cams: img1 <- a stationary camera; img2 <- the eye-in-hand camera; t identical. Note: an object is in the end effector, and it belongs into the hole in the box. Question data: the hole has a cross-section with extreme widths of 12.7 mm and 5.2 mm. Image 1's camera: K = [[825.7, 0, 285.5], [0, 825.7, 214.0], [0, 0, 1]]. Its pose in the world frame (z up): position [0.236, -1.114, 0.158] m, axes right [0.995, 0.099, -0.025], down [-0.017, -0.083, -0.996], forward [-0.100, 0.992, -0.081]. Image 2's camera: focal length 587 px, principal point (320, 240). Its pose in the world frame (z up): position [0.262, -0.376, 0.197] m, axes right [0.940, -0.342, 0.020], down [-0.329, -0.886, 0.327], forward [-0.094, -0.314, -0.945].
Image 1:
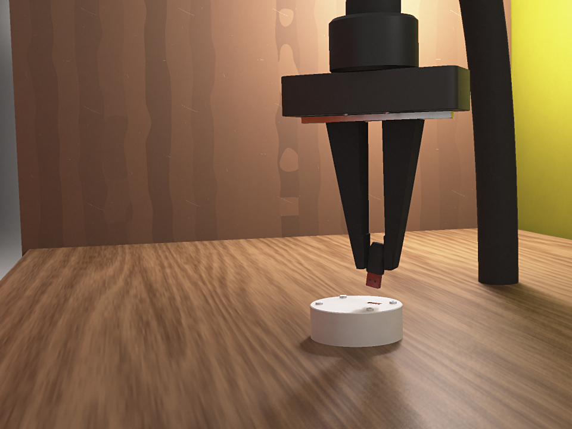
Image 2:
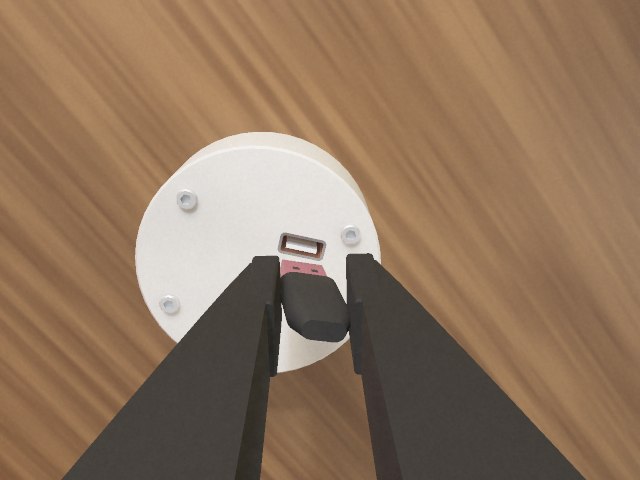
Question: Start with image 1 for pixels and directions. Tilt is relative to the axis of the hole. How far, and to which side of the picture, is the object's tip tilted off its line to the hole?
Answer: 8.1° to the left

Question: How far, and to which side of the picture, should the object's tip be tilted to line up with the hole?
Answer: 8.1° to the right

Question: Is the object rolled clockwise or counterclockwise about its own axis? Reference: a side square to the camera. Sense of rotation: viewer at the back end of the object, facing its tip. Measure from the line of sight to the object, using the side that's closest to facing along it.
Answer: clockwise

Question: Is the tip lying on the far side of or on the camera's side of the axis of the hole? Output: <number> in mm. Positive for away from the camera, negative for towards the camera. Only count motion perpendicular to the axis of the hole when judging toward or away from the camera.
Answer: -1.6

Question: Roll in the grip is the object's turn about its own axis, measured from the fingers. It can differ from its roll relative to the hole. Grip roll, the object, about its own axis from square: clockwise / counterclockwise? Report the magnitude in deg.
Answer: clockwise, 13.9°

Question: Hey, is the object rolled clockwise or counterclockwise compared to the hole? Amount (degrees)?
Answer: counterclockwise, 0.4°

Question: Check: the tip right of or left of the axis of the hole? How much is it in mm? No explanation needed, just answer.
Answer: left, 0.8 mm

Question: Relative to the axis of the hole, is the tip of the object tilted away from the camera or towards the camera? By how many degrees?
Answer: away, 3.8°
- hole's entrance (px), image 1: (374, 303)
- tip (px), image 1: (373, 286)
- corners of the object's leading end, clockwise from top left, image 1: (365, 285), (368, 284), (380, 288), (377, 289)
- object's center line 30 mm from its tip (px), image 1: (377, 251)
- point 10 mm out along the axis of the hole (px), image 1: (374, 291)
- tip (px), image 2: (300, 269)
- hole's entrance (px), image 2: (301, 246)
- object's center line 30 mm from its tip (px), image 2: (318, 317)
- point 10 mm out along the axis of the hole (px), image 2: (301, 258)
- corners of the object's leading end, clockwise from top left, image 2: (281, 258), (322, 264), (319, 279), (278, 273)
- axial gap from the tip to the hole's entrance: 14.0 mm
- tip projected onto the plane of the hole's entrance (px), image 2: (301, 252)
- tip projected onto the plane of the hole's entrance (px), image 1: (373, 303)

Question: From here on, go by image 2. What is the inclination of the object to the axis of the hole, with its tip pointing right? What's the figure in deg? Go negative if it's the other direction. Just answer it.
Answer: -8.9
